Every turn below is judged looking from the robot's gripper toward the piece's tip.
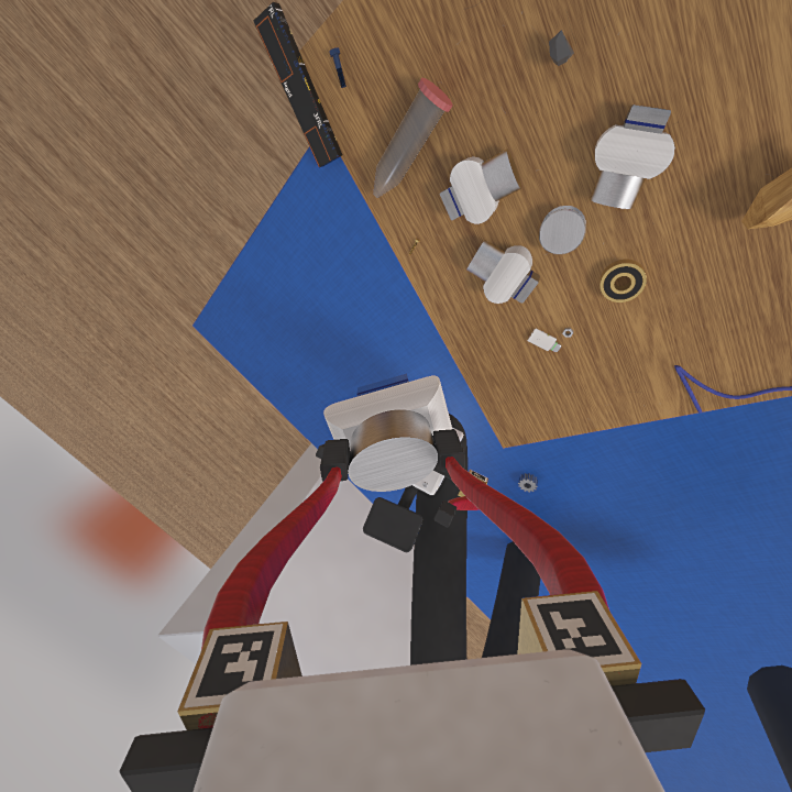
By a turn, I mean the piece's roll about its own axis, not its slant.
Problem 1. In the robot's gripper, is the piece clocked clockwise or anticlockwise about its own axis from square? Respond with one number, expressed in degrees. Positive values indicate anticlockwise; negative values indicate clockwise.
+12
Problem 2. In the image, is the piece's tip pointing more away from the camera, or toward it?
Away
